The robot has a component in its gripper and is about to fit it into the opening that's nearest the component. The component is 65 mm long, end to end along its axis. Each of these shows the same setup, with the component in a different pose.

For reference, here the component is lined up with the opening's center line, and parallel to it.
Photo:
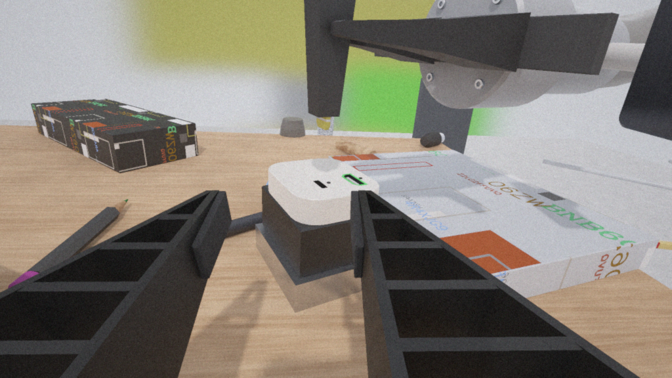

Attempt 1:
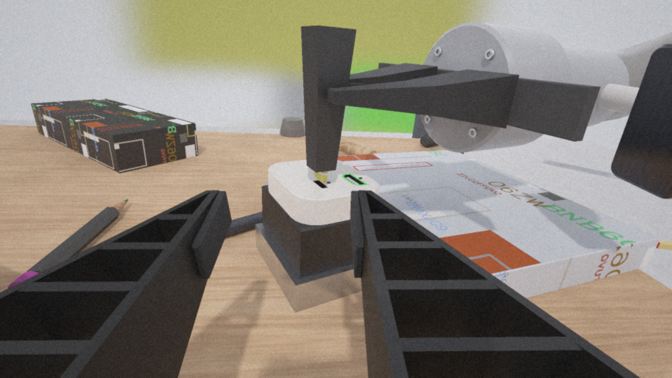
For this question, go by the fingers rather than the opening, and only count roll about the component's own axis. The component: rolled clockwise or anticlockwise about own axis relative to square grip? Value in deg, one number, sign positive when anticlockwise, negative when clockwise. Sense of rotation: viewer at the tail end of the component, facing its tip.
2
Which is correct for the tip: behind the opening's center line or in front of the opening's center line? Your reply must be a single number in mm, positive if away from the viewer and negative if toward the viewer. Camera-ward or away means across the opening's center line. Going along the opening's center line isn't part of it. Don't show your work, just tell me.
-0.4
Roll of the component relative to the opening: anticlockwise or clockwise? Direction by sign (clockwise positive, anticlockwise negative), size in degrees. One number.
0
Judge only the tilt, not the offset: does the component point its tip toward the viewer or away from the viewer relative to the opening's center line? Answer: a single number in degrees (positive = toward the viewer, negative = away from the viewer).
0

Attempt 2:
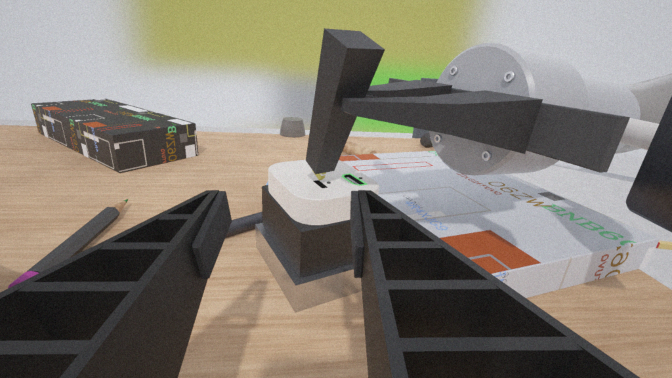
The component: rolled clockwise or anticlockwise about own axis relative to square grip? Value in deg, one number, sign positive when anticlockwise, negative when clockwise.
7
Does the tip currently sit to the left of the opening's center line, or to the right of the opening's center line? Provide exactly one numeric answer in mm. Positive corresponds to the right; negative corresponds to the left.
-1.6
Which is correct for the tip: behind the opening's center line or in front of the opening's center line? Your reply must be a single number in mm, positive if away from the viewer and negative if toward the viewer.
3.9
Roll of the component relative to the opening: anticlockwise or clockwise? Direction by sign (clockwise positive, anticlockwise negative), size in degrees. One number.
-5
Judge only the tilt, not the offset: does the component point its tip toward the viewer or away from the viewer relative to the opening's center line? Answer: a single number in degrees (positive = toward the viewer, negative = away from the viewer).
-19

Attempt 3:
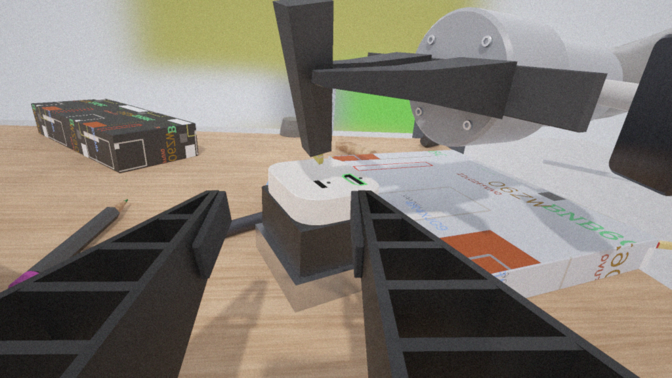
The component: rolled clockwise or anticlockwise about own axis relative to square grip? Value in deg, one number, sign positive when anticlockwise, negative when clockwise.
-4
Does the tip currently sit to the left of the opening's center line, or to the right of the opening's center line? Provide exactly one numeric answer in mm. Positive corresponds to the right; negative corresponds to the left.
-1.7
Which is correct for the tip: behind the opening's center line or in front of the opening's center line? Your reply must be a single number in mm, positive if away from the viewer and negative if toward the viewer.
-0.3
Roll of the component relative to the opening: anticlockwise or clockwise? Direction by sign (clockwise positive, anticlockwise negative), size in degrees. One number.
3
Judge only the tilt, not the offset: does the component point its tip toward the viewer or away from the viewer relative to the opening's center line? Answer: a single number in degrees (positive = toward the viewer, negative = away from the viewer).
-14

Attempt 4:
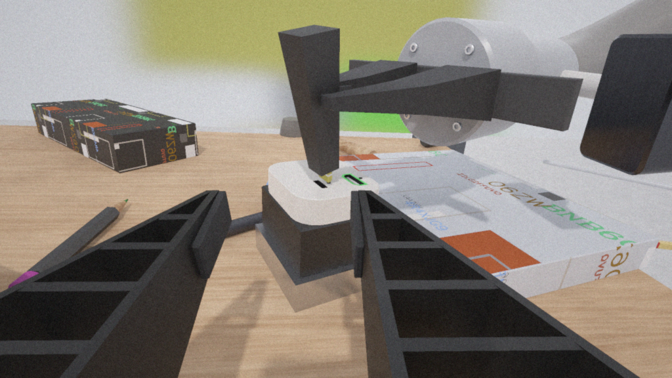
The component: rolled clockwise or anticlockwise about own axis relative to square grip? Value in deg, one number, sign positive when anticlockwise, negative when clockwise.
0
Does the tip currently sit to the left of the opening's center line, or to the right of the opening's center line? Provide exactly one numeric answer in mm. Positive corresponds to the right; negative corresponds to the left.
2.2
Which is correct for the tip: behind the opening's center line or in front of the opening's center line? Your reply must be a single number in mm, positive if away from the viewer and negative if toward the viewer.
0.7
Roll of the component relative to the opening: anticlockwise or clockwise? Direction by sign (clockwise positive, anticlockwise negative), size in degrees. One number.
-8
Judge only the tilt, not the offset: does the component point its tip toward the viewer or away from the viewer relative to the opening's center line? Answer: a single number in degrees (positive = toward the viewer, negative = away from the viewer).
-12
